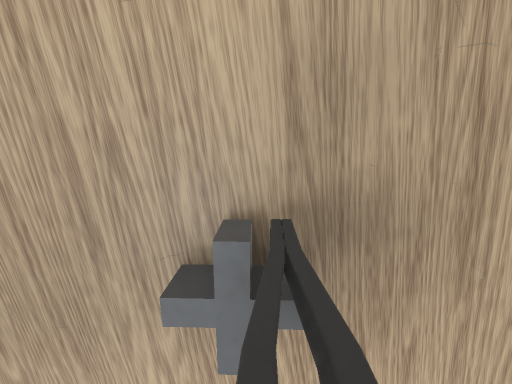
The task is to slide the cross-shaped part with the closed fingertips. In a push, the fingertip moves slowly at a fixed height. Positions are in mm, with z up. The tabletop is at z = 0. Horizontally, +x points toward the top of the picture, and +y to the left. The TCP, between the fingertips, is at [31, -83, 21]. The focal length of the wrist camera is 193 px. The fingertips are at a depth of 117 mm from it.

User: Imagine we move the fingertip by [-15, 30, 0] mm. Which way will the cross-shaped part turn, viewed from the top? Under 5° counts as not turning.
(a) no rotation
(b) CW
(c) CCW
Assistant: c

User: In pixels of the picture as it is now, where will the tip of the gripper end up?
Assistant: [230, 252]

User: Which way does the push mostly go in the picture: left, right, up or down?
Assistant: left
